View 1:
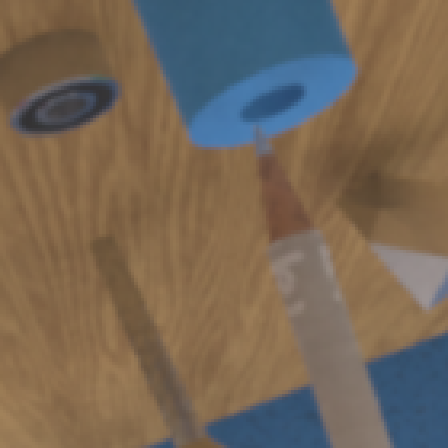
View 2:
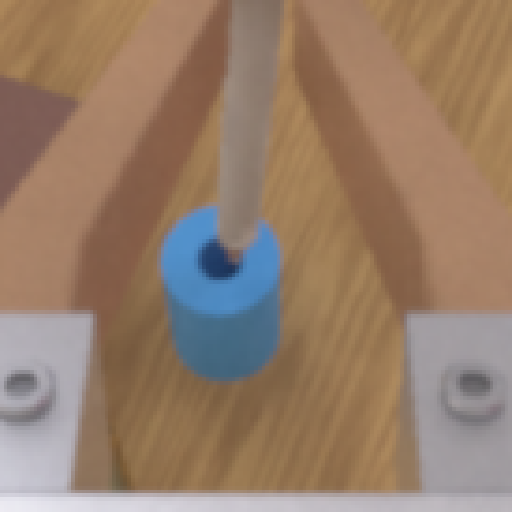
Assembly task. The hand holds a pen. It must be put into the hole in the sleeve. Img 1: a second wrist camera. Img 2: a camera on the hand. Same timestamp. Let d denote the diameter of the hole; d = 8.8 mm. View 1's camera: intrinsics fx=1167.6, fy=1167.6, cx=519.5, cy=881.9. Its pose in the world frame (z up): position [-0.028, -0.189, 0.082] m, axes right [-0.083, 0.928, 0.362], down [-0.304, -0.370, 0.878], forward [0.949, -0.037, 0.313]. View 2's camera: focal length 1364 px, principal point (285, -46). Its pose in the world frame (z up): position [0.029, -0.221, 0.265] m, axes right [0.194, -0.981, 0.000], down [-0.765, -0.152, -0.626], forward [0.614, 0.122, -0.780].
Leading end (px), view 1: (256, 126)
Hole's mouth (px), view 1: (273, 103)
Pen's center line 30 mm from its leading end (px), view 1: (339, 380)
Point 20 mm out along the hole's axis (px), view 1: (340, 274)
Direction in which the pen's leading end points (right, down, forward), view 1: [-0.30, -0.91, -0.29]
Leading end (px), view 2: (234, 262)
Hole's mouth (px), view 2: (220, 258)
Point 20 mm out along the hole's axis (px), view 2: (216, 207)
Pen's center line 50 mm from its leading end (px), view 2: (246, 128)
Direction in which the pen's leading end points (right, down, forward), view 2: [-0.07, 0.59, 0.80]
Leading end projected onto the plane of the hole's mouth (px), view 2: (234, 266)
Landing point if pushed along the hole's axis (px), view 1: (249, 110)
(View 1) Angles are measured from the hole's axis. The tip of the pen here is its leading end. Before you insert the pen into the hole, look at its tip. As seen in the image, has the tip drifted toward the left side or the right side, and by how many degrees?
The right side, 4 degrees
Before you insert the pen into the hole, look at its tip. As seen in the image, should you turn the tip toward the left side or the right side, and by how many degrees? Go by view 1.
The left side, 4 degrees
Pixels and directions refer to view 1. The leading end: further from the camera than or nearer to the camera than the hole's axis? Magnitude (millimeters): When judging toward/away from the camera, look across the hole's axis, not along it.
Nearer, 1.0 mm
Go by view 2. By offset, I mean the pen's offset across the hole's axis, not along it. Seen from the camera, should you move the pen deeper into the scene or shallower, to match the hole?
Deeper
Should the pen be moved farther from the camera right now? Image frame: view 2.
Yes
